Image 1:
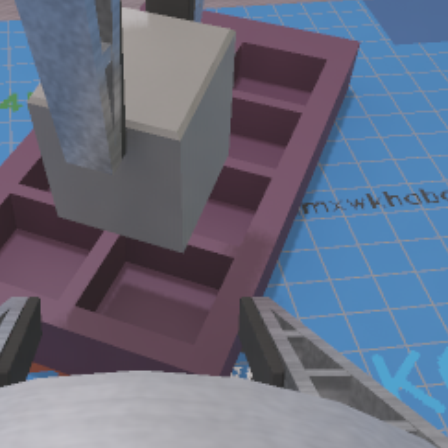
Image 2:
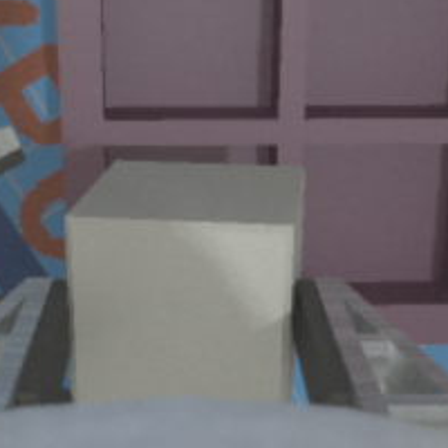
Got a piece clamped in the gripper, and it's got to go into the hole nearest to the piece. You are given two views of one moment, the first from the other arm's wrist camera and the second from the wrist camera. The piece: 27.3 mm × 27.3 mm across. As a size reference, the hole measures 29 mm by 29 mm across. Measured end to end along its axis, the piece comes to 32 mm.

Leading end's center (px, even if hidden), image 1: (145, 187)
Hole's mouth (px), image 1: (156, 281)
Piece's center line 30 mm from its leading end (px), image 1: (134, 70)
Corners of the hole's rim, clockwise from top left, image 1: (125, 226), (234, 258), (193, 345), (74, 305)
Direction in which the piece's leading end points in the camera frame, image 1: [0.07, 0.49, 0.87]
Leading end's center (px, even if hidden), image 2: (209, 252)
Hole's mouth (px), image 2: (191, 228)
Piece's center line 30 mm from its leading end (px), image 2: (179, 325)
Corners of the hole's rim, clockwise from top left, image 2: (104, 146), (277, 144), (272, 306), (108, 309)
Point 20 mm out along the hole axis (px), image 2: (197, 265)
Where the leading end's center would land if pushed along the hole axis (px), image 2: (200, 207)
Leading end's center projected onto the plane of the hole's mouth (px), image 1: (144, 272)

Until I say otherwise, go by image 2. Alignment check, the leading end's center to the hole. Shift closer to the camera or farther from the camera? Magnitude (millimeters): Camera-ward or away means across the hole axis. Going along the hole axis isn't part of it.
Farther, 3.5 mm

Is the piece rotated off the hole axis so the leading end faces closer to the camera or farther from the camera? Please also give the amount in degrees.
Farther, 2 degrees

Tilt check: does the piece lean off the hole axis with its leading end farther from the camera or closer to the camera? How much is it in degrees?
Farther, 2 degrees

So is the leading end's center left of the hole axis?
No

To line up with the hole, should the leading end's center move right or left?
Left

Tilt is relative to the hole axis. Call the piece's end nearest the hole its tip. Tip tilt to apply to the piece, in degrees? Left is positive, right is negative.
+10°
